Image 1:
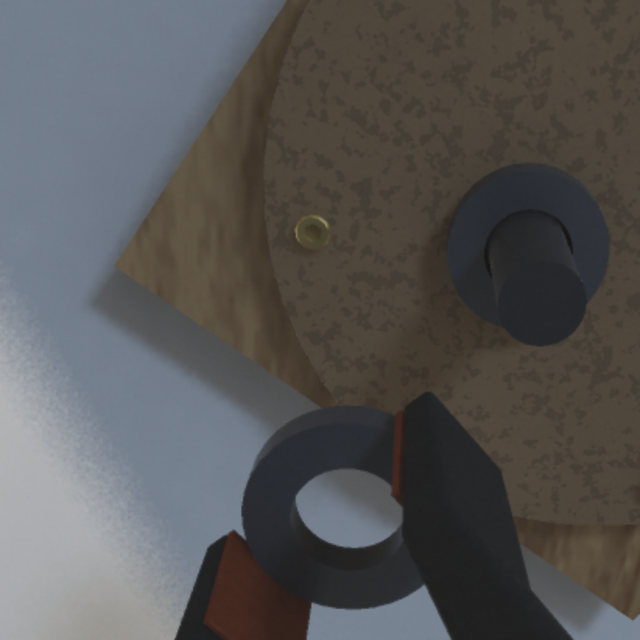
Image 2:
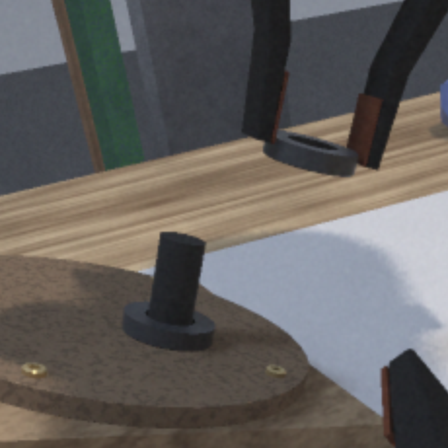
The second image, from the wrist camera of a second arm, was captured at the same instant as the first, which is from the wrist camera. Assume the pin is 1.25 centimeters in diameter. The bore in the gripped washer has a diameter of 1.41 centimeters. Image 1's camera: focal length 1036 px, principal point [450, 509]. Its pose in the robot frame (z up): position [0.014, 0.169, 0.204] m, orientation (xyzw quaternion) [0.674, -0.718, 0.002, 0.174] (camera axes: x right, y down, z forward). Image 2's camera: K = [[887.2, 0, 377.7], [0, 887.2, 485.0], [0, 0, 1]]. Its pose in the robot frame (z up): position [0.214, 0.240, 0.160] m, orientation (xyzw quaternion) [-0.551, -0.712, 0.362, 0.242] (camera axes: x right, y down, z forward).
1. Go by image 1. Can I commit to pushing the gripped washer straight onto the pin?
No. Swing the gripped washer's rear end 2 deg away from the camera, pivoting on its leading end. Shift the gripped washer 26 mm right and 14 mm toward the camera. Then push it straight on.
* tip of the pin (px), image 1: [542, 304]
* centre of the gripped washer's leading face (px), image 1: [352, 499]
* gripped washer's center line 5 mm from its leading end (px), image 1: [349, 519]
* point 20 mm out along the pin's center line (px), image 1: [557, 361]
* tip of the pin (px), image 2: [183, 238]
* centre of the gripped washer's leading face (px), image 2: [308, 163]
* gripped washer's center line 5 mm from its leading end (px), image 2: [312, 144]
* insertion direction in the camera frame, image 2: [-0.25, 0.87, 0.41]
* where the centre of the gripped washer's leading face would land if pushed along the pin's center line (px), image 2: [288, 258]
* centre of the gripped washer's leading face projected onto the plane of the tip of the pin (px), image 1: [363, 406]
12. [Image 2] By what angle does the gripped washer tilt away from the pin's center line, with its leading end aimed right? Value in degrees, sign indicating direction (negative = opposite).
1
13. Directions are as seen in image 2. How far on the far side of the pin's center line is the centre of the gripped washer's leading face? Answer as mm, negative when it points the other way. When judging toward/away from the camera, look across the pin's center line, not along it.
6
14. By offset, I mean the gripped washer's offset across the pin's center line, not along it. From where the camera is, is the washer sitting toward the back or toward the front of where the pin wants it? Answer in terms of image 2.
back
